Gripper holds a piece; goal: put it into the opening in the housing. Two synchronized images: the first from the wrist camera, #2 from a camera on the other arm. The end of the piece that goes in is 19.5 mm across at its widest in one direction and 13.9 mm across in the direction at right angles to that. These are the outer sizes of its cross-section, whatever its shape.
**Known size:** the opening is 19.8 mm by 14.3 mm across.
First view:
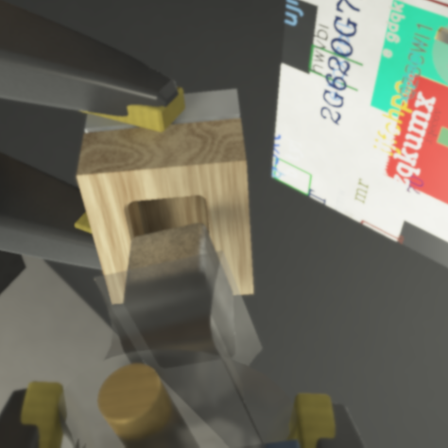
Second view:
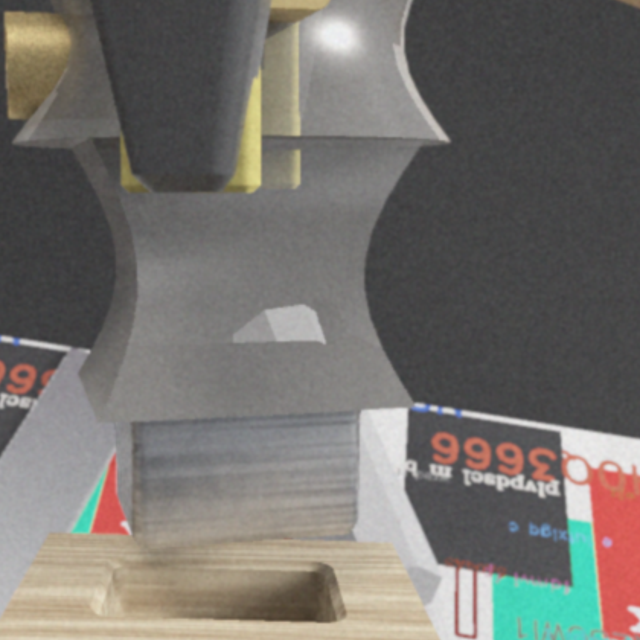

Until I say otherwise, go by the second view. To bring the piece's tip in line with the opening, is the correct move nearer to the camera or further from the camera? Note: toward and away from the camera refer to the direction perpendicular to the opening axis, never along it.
nearer
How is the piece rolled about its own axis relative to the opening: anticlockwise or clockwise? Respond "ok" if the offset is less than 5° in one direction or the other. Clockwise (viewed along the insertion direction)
anticlockwise
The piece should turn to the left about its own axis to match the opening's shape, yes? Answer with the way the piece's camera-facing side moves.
yes
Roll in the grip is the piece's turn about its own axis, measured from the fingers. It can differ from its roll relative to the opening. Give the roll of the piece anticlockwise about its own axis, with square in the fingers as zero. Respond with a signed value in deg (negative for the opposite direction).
20
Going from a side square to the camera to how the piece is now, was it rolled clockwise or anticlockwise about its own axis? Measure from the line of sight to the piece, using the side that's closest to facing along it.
anticlockwise
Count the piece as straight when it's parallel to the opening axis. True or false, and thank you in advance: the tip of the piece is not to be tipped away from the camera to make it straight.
True
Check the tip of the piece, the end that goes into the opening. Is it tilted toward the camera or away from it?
Away from it
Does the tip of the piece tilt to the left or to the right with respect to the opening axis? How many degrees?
right, 2°
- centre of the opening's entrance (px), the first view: (172, 239)
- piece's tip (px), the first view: (183, 265)
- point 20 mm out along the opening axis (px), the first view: (171, 325)
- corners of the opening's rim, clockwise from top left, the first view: (126, 204), (205, 197), (213, 271), (142, 277)
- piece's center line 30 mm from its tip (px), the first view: (177, 410)
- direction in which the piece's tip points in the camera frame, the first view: [0.04, -0.63, 0.77]
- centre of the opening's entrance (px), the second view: (219, 586)
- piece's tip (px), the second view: (232, 517)
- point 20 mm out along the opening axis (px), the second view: (226, 362)
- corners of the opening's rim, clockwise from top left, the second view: (115, 557), (324, 564), (339, 620), (96, 612)
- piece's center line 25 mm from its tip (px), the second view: (232, 235)
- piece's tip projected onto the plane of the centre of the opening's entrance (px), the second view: (231, 579)
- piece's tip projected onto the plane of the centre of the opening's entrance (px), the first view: (183, 242)
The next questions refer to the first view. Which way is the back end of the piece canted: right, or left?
It's canted left.
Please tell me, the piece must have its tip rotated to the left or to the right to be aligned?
To the left.
